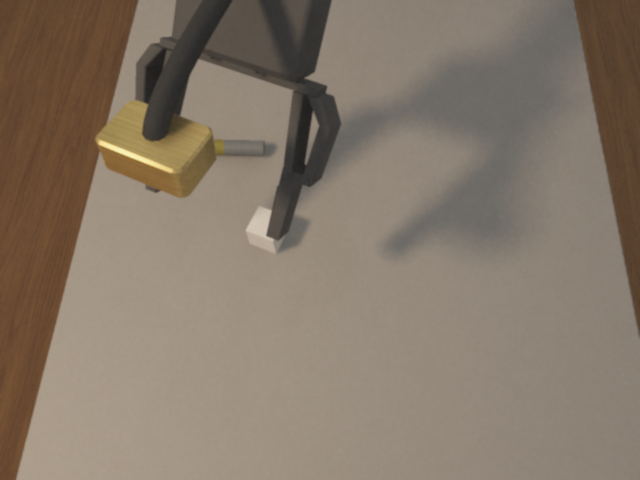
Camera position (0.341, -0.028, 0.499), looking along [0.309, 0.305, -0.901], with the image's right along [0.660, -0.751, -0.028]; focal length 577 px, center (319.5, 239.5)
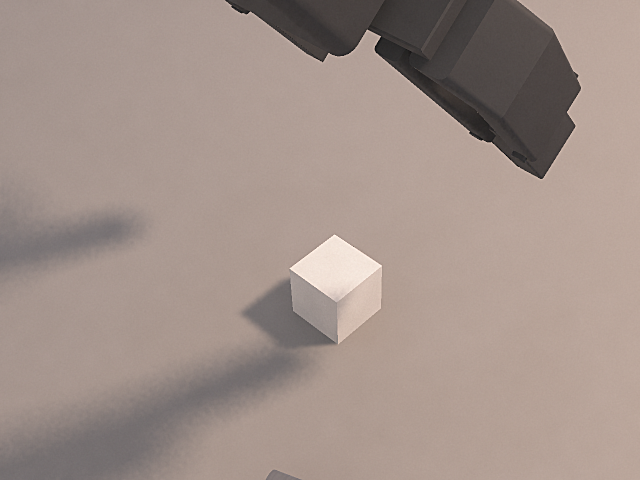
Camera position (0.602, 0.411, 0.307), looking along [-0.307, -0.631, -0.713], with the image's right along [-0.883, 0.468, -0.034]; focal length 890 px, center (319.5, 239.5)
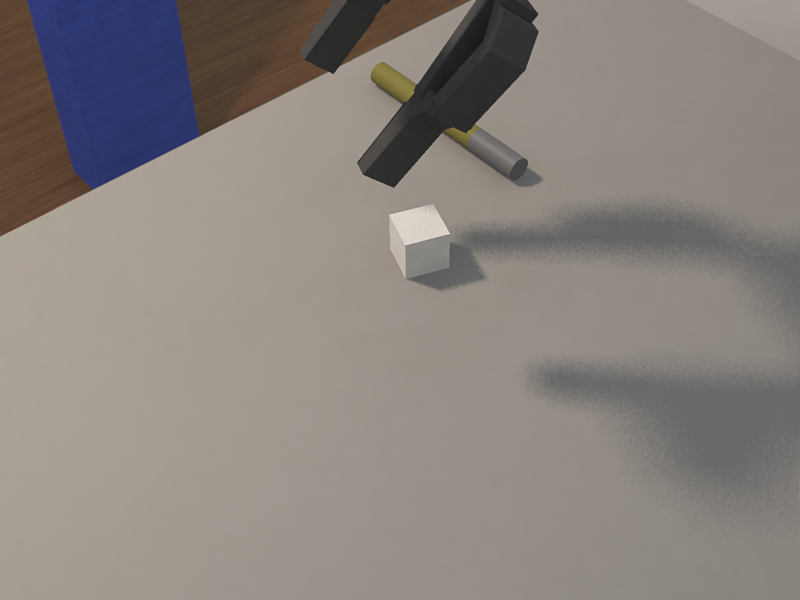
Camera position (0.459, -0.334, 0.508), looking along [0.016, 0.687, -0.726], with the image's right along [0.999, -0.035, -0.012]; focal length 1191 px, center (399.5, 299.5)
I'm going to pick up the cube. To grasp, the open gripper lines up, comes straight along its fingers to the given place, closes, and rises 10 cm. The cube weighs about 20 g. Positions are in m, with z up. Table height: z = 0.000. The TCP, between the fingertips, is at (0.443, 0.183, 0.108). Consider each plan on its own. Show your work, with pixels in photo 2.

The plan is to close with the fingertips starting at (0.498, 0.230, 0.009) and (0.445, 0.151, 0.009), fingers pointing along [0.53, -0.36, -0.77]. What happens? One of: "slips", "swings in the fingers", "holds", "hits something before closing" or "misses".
Open fingertips: (362, 388) and (377, 223)
Their height above the table: 0.009 m
Way in: clear.
The fingers overlap it by 0.017 m from their tips.
They meet a corner or a slope.
That's too steep for friction to hold.
Answer: slips

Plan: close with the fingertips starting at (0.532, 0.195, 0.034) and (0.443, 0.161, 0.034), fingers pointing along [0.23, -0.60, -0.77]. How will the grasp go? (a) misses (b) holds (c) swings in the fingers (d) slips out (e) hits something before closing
Open fingertips: (245, 323) and (392, 196)
Their height above the table: 0.034 m
Way in: clear.
The fingers overlap it by 0.001 m from their tips.
Width at the pads: 0.027 m
Once gripped, the pads press on it about 5° from head-on.
Weight: about 20 g
Center of mass: (336, 288)
The pads can hold that.
Answer: b

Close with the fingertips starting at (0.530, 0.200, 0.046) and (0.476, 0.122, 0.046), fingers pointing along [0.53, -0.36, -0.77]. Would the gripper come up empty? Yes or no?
Open fingertips: (251, 309) and (285, 150)
Their height above the table: 0.046 m
Way in: clear.
Between the pads: nothing. They close 0.018 m to the side of it.
Answer: Yes

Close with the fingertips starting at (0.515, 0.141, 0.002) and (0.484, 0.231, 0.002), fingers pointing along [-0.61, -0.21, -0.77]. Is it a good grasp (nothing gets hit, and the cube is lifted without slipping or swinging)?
Open fingertips: (235, 273) and (392, 386)
Their height above the table: 0.002 m
Way in: a finger hits the table at (214, 290).
Answer: No.
